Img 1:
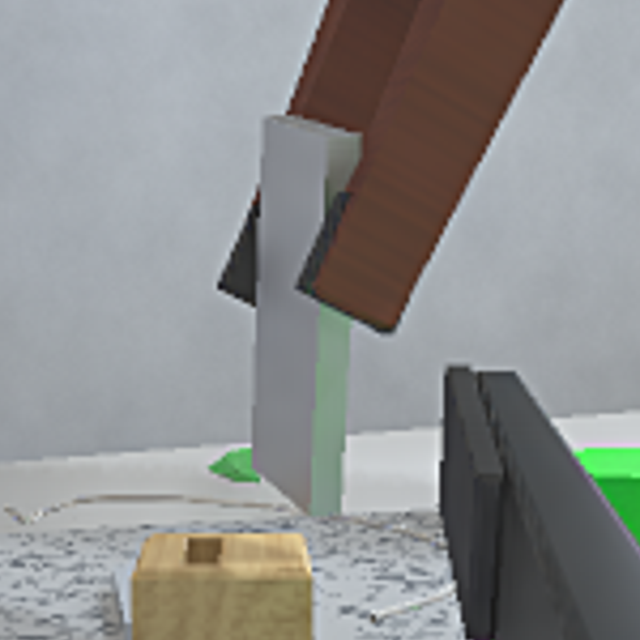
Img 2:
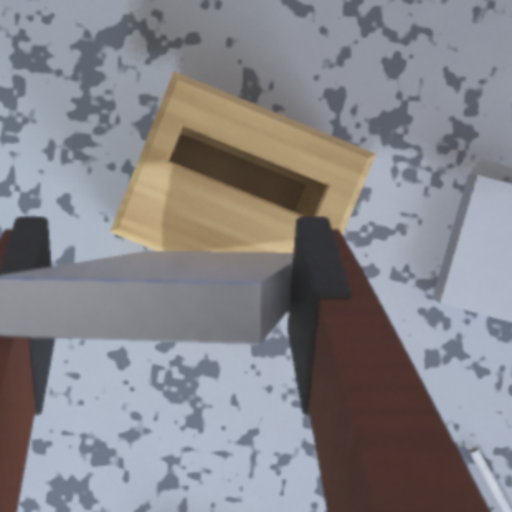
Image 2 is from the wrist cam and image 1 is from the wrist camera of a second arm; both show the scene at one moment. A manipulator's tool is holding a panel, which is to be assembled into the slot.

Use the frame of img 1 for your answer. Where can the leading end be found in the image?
(294, 490)
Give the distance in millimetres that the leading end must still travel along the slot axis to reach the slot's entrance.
11.9 mm
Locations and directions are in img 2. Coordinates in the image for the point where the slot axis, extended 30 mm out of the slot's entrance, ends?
(262, 170)
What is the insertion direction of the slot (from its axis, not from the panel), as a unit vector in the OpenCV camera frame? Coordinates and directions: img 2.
[0.00, -0.08, 1.00]
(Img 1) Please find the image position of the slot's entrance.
(202, 551)
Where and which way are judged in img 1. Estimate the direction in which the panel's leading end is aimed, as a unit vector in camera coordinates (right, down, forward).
[-0.02, 0.96, 0.28]
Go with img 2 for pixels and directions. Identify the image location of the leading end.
(225, 269)
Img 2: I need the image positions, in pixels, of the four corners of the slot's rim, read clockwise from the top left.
(182, 125), (327, 184), (313, 219), (168, 160)
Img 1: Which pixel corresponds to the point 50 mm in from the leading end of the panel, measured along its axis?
(304, 250)
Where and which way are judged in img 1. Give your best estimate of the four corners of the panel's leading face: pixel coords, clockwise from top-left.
(250, 468), (280, 465), (341, 514), (309, 518)
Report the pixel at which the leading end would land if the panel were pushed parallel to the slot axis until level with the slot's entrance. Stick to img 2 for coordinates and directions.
(222, 263)
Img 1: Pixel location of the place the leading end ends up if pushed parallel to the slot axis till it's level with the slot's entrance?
(295, 547)
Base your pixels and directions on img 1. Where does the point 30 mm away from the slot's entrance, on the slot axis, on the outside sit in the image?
(199, 405)
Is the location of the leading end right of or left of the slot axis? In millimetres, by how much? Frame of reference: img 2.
Left, 5.2 mm
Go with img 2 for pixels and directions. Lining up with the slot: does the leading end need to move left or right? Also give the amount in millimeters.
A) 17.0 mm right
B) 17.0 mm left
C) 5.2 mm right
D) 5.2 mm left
C
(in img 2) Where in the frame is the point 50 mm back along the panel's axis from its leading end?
(168, 291)
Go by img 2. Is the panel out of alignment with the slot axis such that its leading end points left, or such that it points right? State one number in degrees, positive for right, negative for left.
12
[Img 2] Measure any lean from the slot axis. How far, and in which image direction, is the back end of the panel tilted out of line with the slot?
12° to the left
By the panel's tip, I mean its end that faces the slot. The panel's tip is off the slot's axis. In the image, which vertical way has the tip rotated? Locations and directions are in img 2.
Down
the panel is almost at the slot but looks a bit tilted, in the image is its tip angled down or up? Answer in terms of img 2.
its tip is angled down.
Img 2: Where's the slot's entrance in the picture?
(248, 172)
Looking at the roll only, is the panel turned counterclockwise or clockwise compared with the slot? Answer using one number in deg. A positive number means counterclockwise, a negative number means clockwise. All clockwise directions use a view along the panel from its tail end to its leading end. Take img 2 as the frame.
22
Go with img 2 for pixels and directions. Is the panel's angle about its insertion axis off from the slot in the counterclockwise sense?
Yes.
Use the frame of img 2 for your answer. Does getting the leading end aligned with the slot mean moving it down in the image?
No
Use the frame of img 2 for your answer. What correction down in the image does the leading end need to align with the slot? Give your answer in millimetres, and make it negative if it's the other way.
-18.4
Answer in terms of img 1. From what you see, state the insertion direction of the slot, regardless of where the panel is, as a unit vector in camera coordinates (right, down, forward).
[0.02, 1.00, 0.08]
